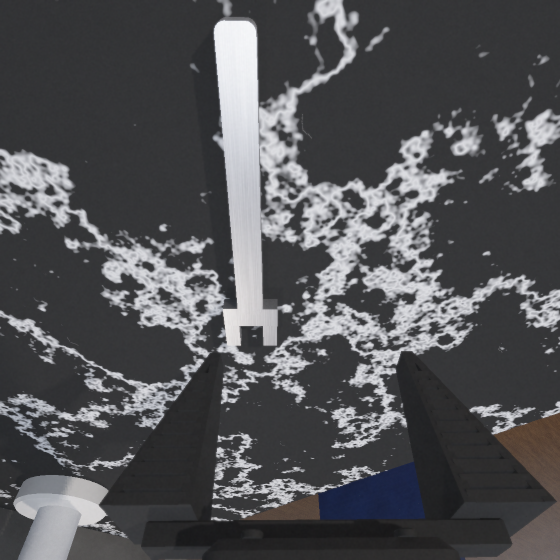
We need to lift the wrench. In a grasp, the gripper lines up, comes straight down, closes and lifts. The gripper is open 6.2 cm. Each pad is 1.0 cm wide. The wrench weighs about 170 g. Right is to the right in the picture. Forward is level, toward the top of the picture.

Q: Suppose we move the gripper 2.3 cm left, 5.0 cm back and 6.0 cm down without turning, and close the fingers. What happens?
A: The fingers miss it, and close on air.
